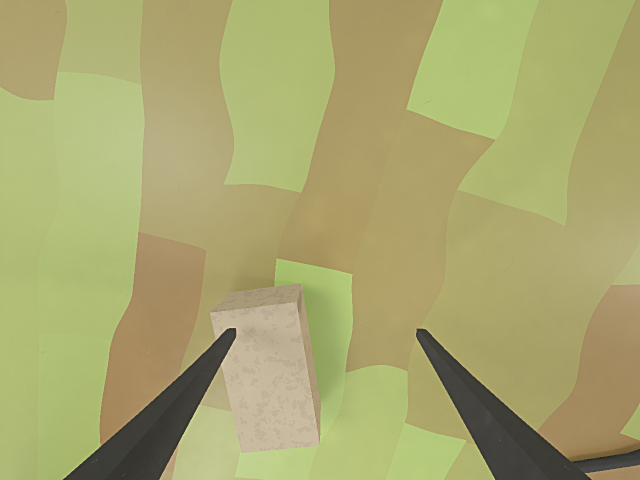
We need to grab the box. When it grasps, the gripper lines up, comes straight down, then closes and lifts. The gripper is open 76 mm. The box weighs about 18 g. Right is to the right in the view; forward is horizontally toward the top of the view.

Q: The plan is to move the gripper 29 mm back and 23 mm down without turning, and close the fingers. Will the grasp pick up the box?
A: No

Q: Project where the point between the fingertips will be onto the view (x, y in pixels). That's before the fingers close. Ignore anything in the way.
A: (324, 359)

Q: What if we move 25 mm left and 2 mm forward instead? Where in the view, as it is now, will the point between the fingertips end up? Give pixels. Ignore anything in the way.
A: (267, 328)

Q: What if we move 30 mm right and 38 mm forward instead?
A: (403, 245)
